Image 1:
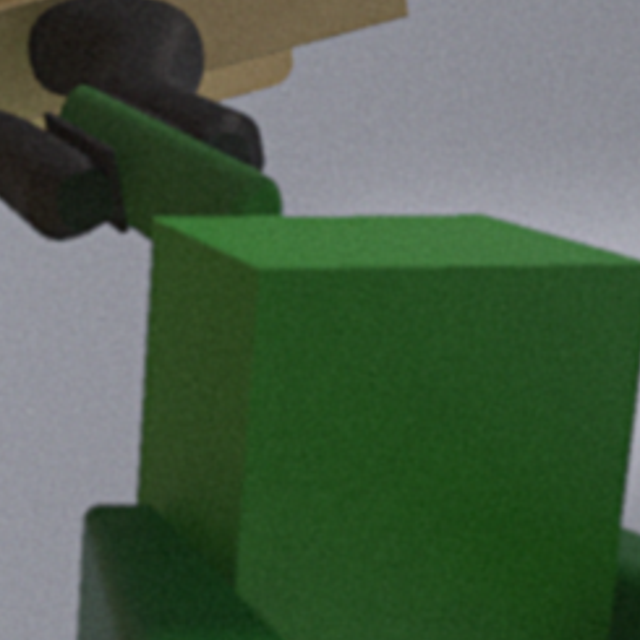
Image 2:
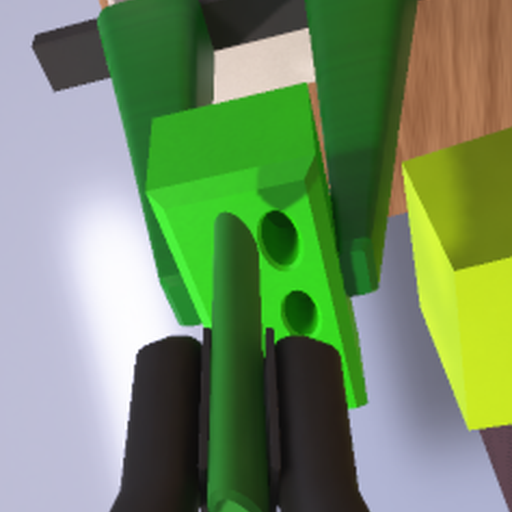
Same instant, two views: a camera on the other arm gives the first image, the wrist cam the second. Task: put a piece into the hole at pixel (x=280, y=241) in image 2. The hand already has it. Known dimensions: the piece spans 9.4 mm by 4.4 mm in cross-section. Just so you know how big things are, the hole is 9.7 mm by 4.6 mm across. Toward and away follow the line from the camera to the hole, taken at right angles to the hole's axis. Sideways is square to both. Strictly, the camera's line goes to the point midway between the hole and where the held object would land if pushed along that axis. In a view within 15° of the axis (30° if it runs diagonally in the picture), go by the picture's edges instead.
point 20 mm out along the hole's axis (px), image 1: (125, 298)

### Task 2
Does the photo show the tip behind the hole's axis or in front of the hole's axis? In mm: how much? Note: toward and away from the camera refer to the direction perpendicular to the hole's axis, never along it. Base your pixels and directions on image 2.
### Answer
in front, 6 mm

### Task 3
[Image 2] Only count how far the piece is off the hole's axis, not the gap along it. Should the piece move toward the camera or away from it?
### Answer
away

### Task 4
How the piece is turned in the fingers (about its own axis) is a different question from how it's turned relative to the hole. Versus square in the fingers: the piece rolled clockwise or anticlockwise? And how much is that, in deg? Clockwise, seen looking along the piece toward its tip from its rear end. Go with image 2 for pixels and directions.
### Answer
anticlockwise, 22°
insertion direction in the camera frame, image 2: [-0.01, -0.79, 0.62]

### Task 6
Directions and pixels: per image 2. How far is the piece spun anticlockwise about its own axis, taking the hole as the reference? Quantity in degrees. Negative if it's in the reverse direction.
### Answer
+7

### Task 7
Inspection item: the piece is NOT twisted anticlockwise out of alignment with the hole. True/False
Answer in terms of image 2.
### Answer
False

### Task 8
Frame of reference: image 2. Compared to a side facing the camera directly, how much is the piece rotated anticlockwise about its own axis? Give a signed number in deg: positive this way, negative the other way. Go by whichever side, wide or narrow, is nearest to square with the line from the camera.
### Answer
+21
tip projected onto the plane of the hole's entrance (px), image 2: (236, 204)
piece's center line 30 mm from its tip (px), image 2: (238, 439)
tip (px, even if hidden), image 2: (237, 240)
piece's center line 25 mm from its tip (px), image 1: (125, 164)
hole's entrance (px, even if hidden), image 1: (230, 367)
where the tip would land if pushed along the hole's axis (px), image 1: (298, 260)

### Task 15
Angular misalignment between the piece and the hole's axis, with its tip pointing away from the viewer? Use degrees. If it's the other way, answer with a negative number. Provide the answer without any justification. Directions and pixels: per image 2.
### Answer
+5

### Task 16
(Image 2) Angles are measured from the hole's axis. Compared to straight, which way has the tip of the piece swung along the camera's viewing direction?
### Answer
Away from the camera
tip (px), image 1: (254, 241)
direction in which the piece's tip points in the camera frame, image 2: [0.00, -0.73, 0.68]

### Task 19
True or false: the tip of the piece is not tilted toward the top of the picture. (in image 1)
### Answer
True

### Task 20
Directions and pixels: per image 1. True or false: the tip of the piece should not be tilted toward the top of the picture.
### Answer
False
